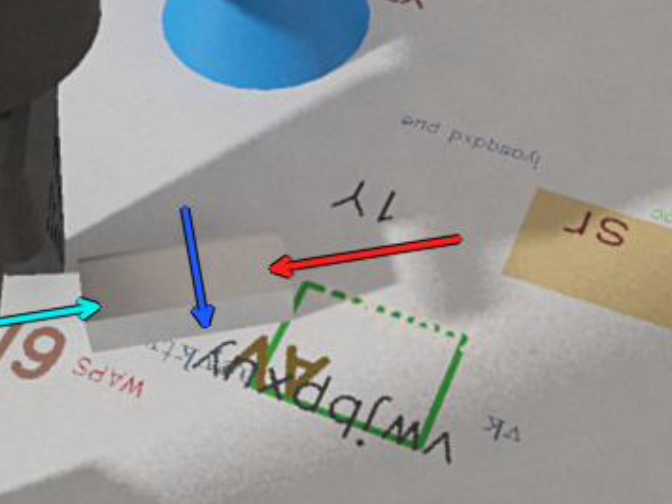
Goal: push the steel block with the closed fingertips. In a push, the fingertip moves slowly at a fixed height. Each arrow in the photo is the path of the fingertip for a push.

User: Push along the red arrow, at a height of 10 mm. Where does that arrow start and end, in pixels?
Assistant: From (458, 239) to (273, 268)

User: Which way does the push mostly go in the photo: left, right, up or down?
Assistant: left

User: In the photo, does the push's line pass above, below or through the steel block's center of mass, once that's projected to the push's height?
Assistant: Through it

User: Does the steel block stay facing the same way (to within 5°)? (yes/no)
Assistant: yes
